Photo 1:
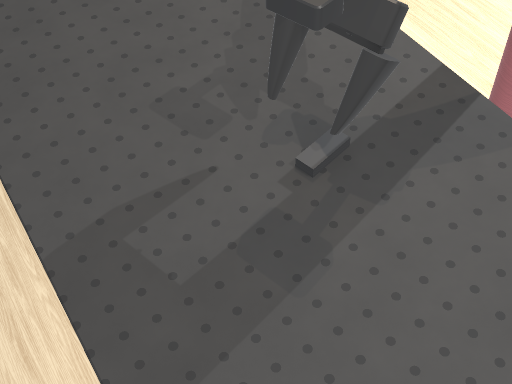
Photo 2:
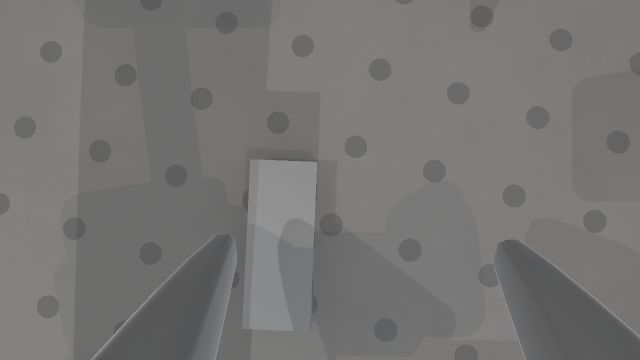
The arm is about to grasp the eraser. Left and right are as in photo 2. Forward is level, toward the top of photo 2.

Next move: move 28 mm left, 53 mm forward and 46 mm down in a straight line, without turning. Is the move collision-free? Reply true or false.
false
